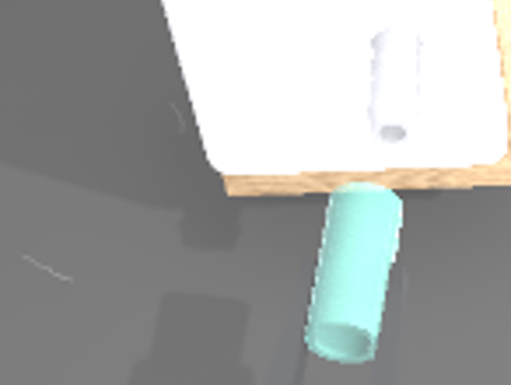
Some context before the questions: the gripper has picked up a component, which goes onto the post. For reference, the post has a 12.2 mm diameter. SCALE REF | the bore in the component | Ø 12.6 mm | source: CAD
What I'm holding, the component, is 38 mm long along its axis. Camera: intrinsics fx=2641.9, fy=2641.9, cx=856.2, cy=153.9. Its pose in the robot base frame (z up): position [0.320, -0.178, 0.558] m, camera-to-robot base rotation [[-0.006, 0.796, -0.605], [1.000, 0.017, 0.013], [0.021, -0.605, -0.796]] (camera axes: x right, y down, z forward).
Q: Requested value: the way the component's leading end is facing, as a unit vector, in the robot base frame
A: [-1.00, 0.03, 0.03]
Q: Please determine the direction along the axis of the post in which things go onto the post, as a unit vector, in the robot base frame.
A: [-1.00, -0.07, 0.00]
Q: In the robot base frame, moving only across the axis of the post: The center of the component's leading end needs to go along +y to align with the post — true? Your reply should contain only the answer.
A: Yes
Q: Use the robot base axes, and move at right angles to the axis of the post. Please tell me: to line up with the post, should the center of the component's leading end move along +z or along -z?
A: +z
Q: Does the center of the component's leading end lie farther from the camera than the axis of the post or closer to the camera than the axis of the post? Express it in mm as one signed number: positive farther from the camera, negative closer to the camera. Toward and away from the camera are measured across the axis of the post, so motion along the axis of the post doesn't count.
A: 10.5
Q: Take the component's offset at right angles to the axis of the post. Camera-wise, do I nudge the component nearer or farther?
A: nearer
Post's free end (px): (392, 133)
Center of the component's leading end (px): (366, 202)
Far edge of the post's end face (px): (391, 145)
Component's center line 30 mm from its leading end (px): (348, 312)
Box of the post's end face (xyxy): [371, 120, 413, 145]
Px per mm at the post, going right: 4.4
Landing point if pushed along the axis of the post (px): (369, 159)
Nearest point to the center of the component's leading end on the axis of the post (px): (390, 176)
